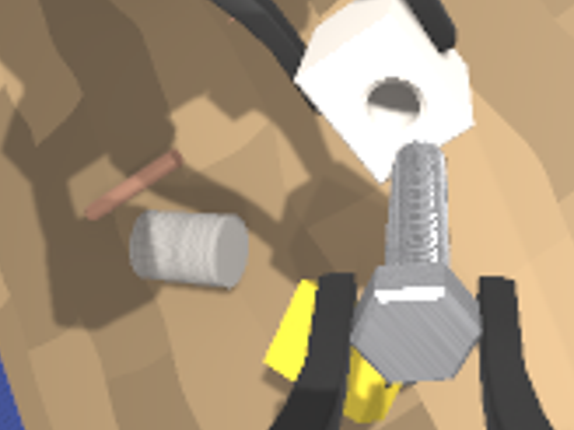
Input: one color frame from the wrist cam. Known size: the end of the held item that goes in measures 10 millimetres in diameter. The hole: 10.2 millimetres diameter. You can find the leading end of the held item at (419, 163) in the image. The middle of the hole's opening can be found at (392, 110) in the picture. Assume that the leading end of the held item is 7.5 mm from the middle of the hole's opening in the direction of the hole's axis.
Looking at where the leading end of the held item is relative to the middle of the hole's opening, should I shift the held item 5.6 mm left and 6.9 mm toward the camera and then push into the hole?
Yes. It's already straight, so go ahead.
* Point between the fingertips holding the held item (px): (416, 287)
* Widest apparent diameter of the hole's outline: 54 px
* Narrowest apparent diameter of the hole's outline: 50 px
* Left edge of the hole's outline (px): (365, 108)
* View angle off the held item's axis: 26 deg
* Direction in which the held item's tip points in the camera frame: [0.01, -0.46, 0.89]
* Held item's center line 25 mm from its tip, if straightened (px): (418, 233)
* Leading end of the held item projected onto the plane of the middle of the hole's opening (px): (420, 145)
